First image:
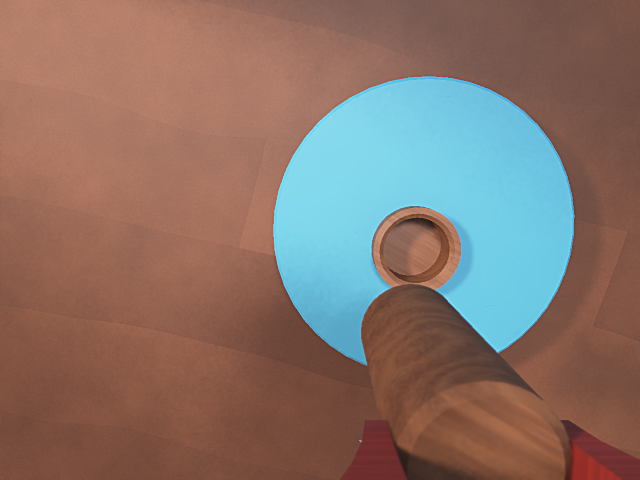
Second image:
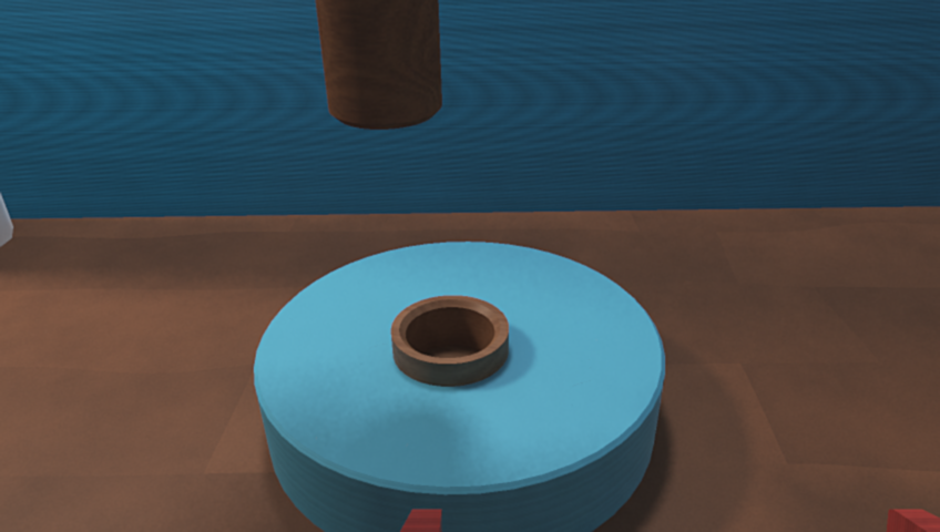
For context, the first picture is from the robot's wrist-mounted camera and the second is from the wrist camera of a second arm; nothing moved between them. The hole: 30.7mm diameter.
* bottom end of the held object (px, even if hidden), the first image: [408, 329]
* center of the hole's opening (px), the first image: [417, 251]
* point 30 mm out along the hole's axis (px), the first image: [431, 263]
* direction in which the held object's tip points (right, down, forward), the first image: [0.00, -0.15, 0.99]
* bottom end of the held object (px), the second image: [386, 113]
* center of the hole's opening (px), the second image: [449, 326]
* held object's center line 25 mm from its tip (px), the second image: [378, 14]
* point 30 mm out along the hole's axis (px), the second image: [447, 250]
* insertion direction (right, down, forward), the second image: [0.02, 0.86, 0.51]
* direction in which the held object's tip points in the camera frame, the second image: [0.02, 0.86, 0.51]
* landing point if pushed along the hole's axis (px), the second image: [405, 354]
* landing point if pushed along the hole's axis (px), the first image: [379, 276]

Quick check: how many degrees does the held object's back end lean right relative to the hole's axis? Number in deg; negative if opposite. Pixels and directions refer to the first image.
0

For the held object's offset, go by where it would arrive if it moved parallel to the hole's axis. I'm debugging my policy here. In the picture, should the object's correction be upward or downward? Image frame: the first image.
Upward
